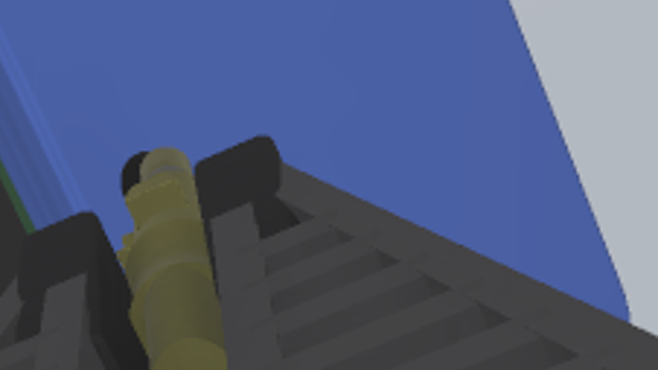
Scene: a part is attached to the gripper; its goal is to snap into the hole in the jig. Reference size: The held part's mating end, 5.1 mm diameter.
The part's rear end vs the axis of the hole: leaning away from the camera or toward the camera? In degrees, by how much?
toward, 26°
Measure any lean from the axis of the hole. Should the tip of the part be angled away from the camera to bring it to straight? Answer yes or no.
no
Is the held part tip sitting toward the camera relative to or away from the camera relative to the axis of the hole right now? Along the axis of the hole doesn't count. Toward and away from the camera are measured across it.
toward
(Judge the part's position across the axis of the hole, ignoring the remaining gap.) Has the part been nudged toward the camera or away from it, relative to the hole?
Toward it
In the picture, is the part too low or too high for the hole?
It's too high in the picture.
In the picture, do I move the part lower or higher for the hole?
Move it lower in the picture.
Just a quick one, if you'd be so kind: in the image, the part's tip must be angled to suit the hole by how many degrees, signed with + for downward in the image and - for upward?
+18°
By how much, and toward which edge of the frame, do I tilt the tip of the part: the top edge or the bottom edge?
18° toward the bottom edge
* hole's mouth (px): (145, 180)
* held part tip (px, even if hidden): (165, 169)
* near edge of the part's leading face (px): (143, 163)
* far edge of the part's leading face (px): (187, 174)
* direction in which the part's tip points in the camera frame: [0.00, -0.38, 0.93]
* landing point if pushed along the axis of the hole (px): (114, 163)
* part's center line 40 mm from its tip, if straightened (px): (410, 194)
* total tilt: 31°
